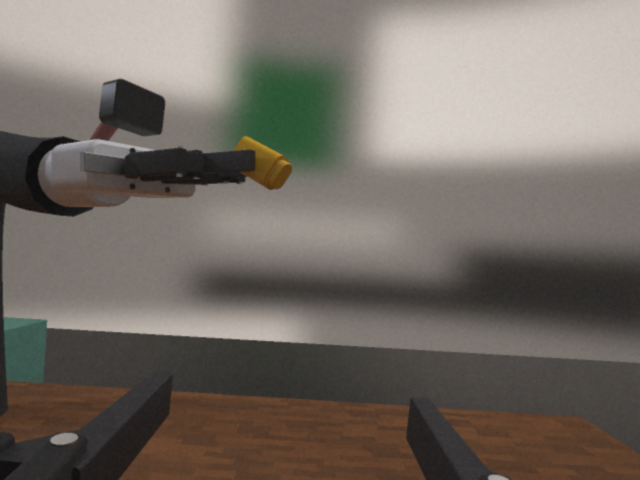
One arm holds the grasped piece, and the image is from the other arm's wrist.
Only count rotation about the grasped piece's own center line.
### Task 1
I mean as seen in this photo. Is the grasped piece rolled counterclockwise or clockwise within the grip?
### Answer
clockwise
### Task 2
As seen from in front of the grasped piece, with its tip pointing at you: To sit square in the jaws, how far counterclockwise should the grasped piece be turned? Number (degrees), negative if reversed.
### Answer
+20.1
